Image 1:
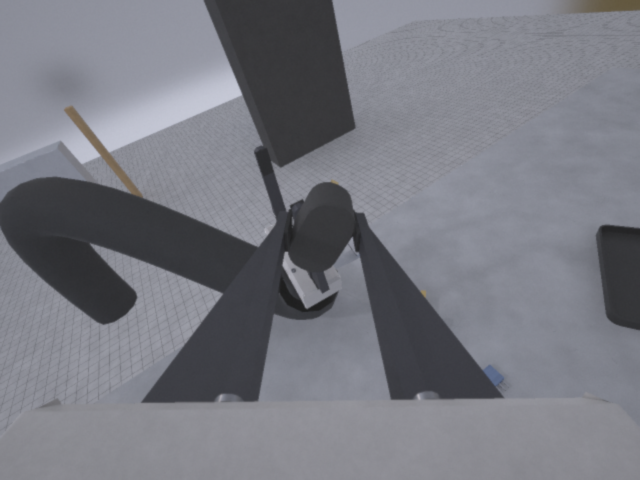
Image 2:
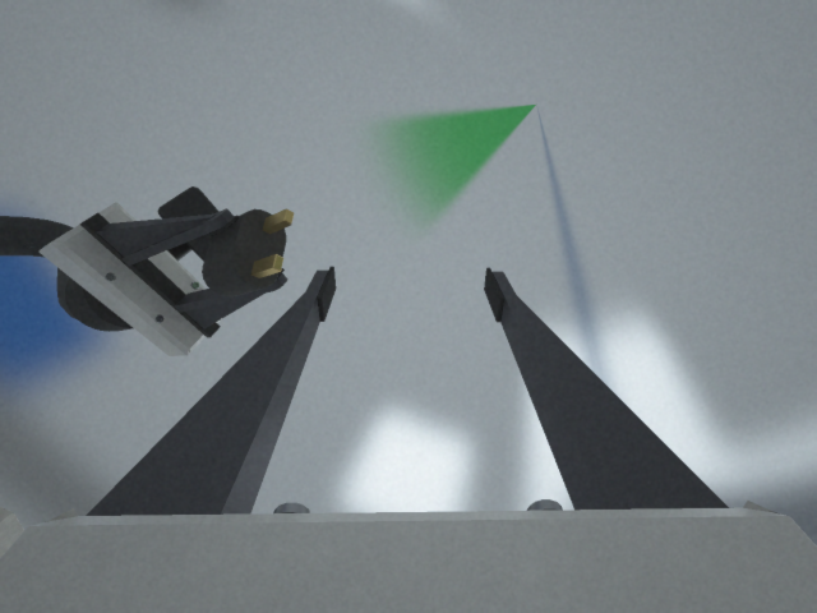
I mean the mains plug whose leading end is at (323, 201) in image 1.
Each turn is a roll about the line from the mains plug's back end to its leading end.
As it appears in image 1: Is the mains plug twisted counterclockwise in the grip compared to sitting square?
no
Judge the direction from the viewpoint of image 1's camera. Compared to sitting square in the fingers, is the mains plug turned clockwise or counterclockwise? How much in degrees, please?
clockwise, 27 degrees
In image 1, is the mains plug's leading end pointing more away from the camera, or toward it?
away
